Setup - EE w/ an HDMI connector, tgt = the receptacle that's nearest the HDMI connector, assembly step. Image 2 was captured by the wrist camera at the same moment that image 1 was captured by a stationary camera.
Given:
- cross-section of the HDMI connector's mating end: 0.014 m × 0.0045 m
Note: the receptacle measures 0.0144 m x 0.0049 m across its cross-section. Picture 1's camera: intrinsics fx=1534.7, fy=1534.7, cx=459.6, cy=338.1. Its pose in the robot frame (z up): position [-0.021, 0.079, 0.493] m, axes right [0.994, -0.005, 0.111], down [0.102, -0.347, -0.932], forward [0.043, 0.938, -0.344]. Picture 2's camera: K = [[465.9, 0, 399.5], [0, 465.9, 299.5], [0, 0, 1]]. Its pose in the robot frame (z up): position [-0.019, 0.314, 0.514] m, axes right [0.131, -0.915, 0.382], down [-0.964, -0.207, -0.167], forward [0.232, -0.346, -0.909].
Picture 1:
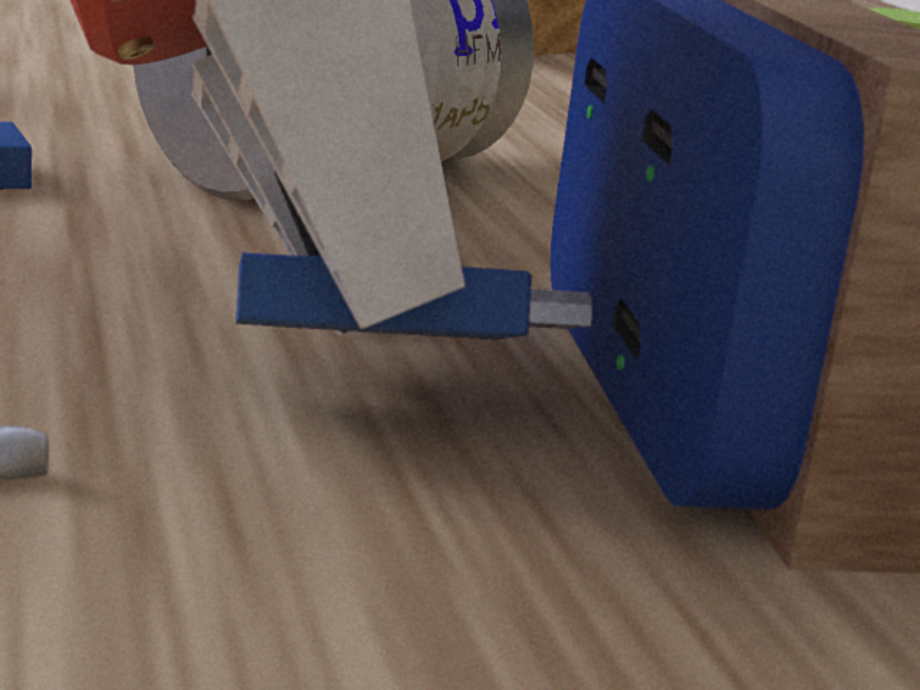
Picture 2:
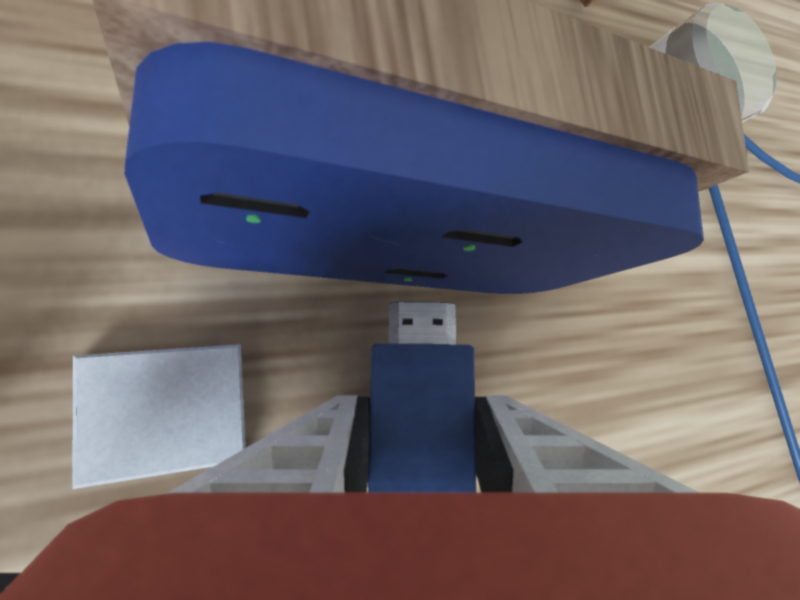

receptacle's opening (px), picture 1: (627, 326)
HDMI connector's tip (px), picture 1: (580, 311)
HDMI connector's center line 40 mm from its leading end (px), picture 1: (284, 292)
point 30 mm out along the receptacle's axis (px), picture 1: (410, 314)
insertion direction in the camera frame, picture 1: [0.98, 0.05, 0.17]
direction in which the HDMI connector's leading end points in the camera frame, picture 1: [0.99, 0.06, 0.16]
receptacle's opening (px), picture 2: (417, 273)
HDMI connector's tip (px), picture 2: (422, 303)
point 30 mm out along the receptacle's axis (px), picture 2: (418, 415)
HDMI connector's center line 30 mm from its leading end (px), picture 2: (421, 451)
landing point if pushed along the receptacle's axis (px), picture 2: (422, 271)
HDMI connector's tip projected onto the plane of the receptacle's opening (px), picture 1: (629, 314)
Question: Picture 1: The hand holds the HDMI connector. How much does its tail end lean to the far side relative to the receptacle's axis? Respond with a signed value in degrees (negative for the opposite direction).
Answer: 1
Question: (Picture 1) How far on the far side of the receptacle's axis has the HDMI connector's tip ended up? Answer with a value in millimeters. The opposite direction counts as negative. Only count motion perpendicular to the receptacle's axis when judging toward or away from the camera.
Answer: -1
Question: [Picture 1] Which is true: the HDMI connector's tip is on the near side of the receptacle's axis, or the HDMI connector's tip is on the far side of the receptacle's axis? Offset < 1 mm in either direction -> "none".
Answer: none
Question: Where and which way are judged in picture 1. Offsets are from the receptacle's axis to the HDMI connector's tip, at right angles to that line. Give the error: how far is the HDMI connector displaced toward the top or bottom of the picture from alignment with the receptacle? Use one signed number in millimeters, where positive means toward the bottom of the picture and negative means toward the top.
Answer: -2 mm
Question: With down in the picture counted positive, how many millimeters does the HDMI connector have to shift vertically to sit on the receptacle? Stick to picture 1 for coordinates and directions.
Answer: 2 mm
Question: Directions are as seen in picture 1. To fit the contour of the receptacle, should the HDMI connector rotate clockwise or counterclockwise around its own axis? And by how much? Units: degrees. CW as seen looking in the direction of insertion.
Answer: clockwise, 22 deg
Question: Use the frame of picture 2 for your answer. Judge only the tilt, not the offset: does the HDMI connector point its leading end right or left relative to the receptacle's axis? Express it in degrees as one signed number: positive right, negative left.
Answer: 1
